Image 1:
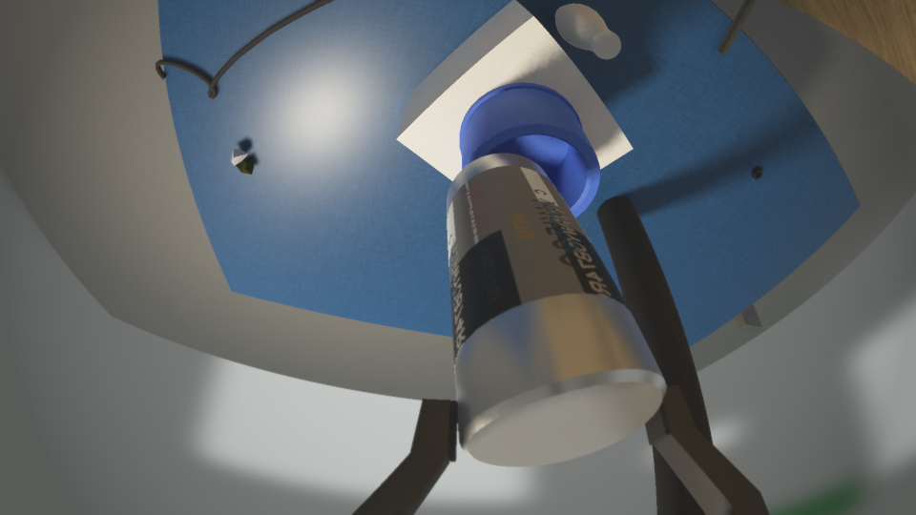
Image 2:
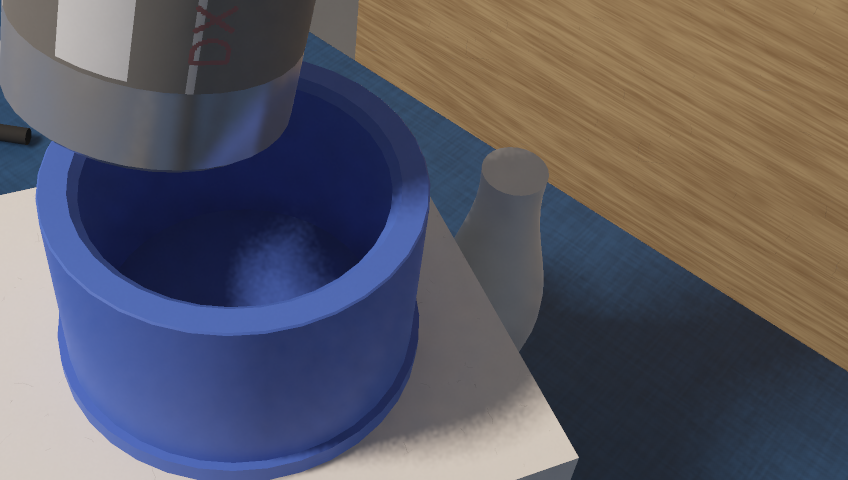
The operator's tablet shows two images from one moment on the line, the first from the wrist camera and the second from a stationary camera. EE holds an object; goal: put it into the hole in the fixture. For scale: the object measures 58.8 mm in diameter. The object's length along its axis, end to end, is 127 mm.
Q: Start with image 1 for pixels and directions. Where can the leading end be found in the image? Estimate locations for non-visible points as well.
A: (500, 202)
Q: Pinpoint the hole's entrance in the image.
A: (532, 186)
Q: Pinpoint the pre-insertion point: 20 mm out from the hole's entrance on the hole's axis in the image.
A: (537, 209)
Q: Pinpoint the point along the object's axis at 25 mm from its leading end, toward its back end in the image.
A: (508, 227)
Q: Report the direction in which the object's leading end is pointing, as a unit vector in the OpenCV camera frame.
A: [-0.05, -0.61, 0.79]
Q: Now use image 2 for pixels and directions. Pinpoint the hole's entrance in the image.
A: (237, 177)
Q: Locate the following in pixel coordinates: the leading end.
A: (149, 93)
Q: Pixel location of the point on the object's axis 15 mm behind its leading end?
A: (157, 30)
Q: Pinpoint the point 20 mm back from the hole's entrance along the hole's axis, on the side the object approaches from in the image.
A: (235, 108)
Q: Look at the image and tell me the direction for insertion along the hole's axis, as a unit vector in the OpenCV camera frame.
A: [-0.10, 0.66, 0.74]
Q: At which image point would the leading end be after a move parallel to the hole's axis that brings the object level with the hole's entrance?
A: (155, 146)
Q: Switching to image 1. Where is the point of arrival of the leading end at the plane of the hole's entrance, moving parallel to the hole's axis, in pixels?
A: (498, 184)
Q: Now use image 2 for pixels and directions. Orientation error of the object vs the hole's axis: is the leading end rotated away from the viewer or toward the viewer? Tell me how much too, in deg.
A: 9° toward
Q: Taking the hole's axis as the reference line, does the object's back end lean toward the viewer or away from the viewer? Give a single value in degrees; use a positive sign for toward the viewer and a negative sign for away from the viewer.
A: -9
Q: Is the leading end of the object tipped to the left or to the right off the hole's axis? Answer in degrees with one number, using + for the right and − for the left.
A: -11
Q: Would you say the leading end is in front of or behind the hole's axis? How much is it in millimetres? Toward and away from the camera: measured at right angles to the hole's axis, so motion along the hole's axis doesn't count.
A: 10.8 mm behind
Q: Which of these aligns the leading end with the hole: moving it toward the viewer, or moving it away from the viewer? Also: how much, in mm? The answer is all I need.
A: 10.8 mm toward
